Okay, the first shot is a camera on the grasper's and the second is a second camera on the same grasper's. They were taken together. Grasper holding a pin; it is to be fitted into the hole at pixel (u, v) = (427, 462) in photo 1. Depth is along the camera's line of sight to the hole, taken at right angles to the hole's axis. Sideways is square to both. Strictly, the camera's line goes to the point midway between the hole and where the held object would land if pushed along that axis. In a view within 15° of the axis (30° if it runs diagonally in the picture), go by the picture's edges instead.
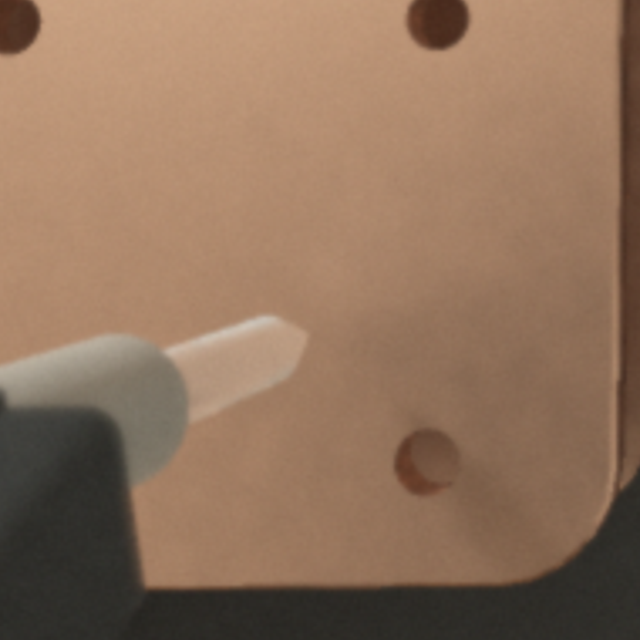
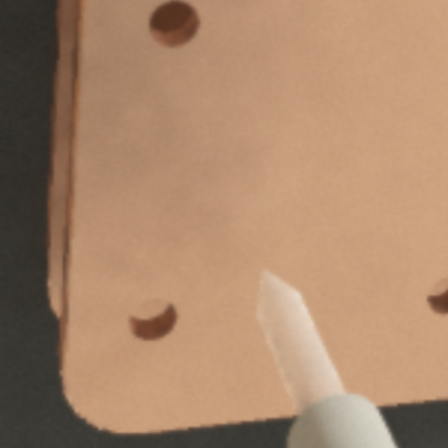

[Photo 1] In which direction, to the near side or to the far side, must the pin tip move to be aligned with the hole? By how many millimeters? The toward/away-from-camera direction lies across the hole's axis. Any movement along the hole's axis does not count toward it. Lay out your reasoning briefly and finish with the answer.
Photo 1: tip at [303, 336], hole at [427, 462]
Photo 2: tip at [264, 273], hole at [153, 319]
Let g be the gap along the axis, d the offset away from photo 1's camera, and s the offset downward in photo 1
s ≈ -15.6 mm
In photo 1 it looks 2.2 mm out along the axis: 0.33 g + 0.93 d + 0.14 s = 2.2
In photo 2 it looks -1.2 mm out along the axis: 0.53 g - 0.83 d + 0.19 s = -1.2
Solving: g = 6.9 mm, d = 2.3 mm
Answer: near side, 2.3 mm
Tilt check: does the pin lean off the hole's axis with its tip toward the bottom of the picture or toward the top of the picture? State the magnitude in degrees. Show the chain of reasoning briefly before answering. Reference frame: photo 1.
Tip at [303, 336]
30 mm back along its center line: [150, 397]
If it were straight, that would be at [150, 397]
The difference has a component of 0.0 px toward the top of the picture
At about 14.07 px/mm, that's 0.0 / 14.07 = 0.0 mm
Its tail end leans asin(0.0 / 30) = 0° that way
Answer: 0°
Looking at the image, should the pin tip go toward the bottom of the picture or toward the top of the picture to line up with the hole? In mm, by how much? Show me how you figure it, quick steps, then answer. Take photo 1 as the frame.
Tip at [303, 336], hole at [427, 462]
Gap along the axis ≈ 6.8 mm
Pushed straight in, it lands at [329, 325]
Its miss has a component of 167.7 px toward the top of the picture
Scale that way ≈ 10.75 px/mm
Offset = 167.7 / 10.75 = 15.6 mm
Answer: down, 15.6 mm
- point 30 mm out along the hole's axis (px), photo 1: [312, 553]
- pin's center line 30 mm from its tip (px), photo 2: [322, 406]
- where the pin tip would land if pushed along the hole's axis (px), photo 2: [254, 248]
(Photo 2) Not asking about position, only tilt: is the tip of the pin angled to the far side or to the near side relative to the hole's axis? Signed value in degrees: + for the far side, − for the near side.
0
